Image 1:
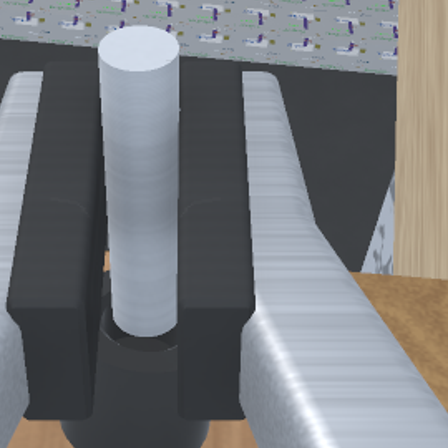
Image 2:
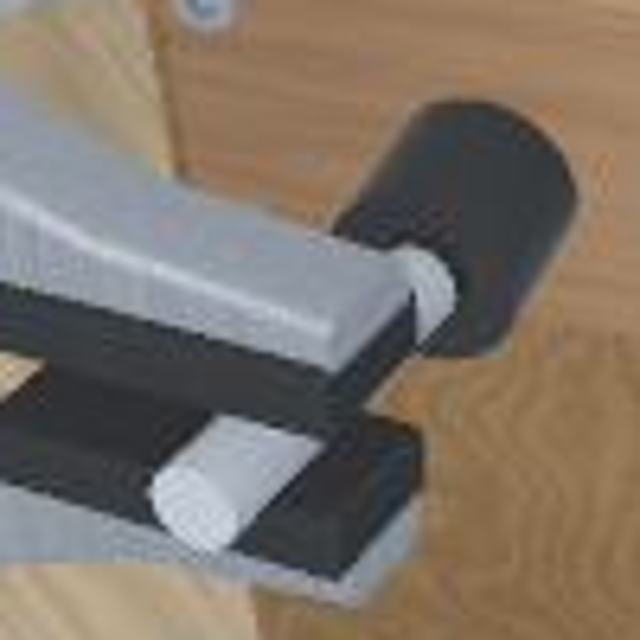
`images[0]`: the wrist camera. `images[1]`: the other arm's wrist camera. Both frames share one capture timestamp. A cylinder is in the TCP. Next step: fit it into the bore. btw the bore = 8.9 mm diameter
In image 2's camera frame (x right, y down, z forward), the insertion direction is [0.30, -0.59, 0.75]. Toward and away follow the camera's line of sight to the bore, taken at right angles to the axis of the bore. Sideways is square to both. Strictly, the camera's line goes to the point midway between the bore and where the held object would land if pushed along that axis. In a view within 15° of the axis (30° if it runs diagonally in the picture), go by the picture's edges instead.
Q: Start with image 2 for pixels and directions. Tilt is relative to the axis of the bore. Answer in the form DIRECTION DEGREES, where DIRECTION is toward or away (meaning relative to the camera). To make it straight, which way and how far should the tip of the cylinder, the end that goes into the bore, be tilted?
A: toward 2

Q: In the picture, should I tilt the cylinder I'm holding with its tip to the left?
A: Yes
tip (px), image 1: (146, 311)
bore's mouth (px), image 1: (146, 316)
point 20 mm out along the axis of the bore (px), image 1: (166, 151)
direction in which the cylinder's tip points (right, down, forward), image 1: [0.00, 0.79, 0.62]
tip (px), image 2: (417, 284)
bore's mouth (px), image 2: (421, 279)
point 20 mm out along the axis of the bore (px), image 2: (315, 442)
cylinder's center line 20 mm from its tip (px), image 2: (283, 418)
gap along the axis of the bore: 0.7 mm
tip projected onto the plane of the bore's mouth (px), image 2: (420, 279)
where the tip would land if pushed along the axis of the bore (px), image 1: (146, 316)

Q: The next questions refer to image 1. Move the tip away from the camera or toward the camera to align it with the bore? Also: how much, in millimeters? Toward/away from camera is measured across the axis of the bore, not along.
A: 0.0 mm

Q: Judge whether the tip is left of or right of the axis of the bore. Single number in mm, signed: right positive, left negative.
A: 0.0
